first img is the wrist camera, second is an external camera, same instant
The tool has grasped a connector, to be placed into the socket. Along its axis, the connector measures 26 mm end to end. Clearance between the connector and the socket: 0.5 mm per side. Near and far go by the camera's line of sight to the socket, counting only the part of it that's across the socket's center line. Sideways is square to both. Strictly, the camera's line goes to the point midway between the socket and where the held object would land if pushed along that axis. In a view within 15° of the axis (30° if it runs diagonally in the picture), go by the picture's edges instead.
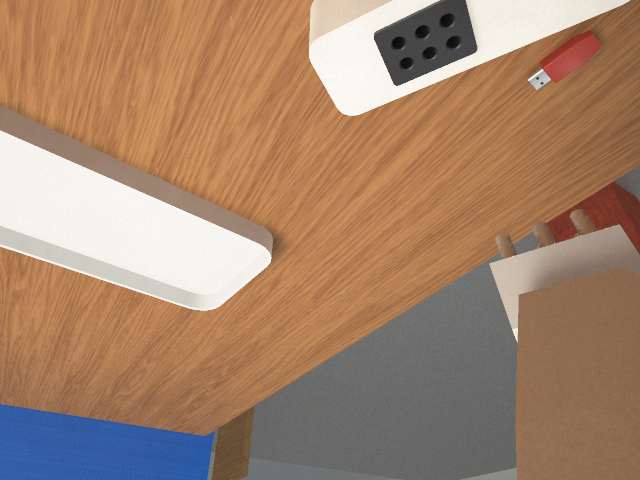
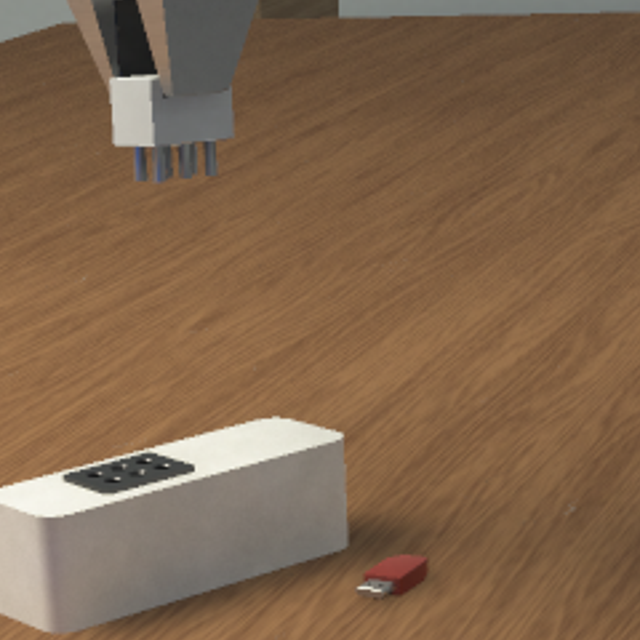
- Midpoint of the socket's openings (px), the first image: (426, 43)
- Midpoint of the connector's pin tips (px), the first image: (541, 237)
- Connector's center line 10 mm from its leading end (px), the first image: (557, 271)
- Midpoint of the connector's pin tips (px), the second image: (176, 178)
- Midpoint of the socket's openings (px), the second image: (128, 470)
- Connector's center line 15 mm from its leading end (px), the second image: (172, 117)
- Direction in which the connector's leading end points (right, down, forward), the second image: [0.06, 0.97, 0.24]
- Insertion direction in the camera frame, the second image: [0.06, 0.94, 0.32]
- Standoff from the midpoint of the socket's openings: 76.3 mm
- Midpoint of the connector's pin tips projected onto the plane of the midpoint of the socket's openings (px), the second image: (195, 469)
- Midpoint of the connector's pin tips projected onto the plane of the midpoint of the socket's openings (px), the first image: (473, 59)
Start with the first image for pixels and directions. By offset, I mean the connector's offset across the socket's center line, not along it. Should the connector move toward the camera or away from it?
toward
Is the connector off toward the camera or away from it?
away
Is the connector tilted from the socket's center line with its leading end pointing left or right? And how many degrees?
Left, 3°
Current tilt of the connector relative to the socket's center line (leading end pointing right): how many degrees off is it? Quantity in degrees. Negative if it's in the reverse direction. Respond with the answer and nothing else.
-3
